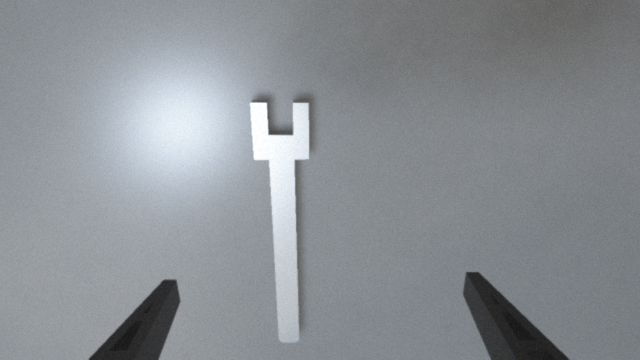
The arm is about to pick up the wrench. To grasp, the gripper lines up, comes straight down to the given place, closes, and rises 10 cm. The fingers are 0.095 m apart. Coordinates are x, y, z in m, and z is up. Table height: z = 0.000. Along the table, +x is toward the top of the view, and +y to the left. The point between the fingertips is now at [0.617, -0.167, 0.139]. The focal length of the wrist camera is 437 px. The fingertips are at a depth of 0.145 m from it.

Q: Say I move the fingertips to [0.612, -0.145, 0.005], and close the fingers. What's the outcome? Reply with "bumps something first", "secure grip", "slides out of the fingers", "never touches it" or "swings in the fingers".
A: secure grip

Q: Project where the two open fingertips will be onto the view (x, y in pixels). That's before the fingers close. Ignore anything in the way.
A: [204, 157] and [358, 154]

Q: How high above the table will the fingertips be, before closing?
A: 0.005 m

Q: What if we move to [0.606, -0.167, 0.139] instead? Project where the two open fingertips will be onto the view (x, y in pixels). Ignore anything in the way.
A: [182, 315] and [460, 308]

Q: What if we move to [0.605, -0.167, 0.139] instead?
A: [180, 317] and [457, 310]

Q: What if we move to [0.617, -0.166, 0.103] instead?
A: [199, 234] and [433, 228]

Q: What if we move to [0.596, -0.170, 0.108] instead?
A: [212, 281] and [440, 276]
